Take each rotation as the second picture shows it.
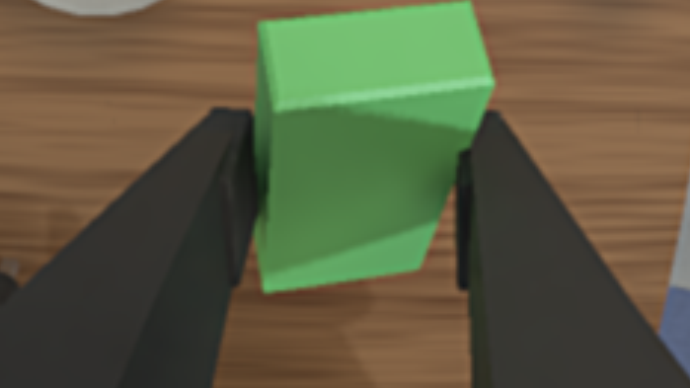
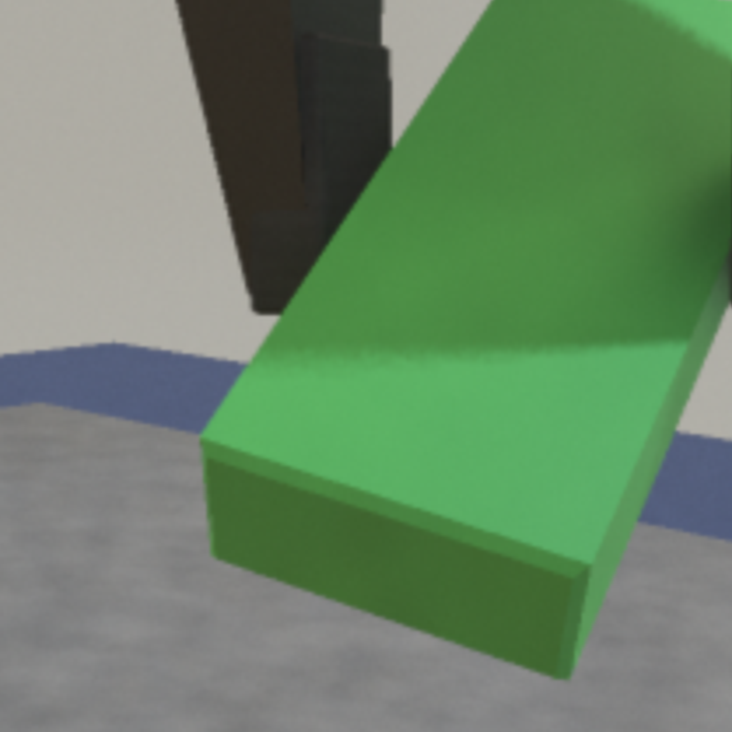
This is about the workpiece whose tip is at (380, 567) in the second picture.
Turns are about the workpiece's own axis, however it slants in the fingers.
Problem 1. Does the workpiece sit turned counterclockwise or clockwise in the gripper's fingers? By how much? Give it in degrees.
Clockwise, 13°
